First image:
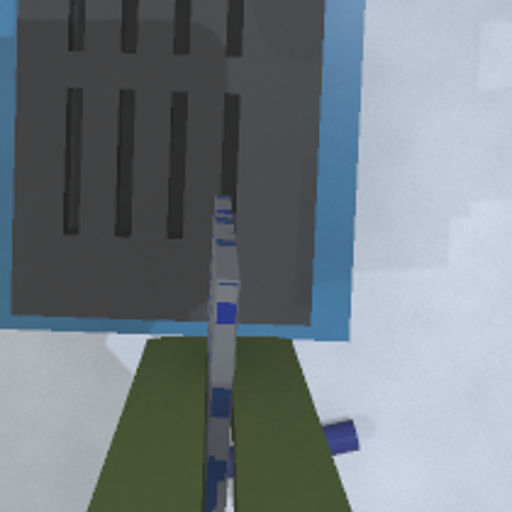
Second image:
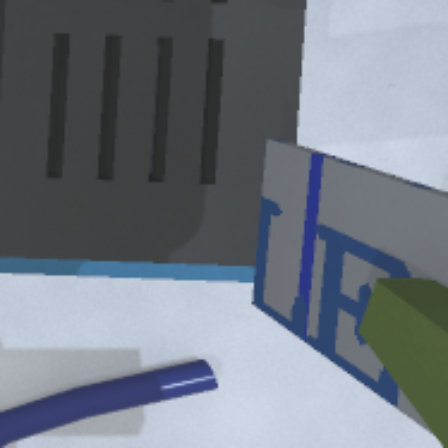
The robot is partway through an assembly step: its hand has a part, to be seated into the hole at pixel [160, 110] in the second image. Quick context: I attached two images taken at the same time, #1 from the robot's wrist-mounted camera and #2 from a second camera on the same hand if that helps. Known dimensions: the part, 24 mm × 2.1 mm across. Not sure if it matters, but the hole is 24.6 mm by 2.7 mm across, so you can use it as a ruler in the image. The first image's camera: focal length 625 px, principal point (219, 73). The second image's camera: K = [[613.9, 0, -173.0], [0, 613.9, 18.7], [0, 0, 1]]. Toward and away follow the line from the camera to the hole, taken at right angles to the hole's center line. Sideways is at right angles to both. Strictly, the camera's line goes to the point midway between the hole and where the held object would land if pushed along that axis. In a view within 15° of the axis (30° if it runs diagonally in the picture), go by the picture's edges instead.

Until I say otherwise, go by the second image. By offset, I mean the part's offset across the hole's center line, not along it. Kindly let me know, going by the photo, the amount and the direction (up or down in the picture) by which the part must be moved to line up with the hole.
Up, 9.2 mm
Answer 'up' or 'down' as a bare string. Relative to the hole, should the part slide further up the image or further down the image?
up
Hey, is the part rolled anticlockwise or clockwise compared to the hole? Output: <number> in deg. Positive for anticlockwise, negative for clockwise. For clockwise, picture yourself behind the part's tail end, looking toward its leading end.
-1
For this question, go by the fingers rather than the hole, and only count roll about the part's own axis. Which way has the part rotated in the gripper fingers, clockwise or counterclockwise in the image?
Clockwise
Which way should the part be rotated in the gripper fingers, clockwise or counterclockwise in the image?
Counterclockwise
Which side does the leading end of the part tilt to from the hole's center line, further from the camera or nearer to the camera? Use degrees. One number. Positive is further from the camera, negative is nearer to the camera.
-1
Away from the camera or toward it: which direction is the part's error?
Away from the camera.
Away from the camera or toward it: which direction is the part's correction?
Toward the camera.
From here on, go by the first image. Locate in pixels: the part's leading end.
(217, 279)
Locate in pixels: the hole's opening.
(177, 165)
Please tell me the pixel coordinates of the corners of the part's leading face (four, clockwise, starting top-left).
(215, 194), (230, 195), (219, 363), (205, 362)
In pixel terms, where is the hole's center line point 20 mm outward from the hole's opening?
(167, 194)
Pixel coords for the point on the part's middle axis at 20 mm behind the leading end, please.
(219, 347)
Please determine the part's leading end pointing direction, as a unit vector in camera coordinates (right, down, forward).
[-0.01, -0.04, 1.00]
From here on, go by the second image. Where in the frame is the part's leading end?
(265, 221)
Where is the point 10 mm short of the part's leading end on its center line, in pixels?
(322, 251)
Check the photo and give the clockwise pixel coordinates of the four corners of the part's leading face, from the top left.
(265, 138), (280, 139), (265, 304), (250, 303)
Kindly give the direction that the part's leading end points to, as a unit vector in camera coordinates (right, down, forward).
[-0.01, -0.04, 1.00]
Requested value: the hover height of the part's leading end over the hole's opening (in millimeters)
15.9 mm
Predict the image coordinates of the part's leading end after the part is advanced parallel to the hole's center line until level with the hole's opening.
(198, 186)
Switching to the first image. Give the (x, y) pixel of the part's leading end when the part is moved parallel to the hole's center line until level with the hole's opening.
(217, 243)
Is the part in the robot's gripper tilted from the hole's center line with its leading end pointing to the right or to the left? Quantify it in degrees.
Left, 1°
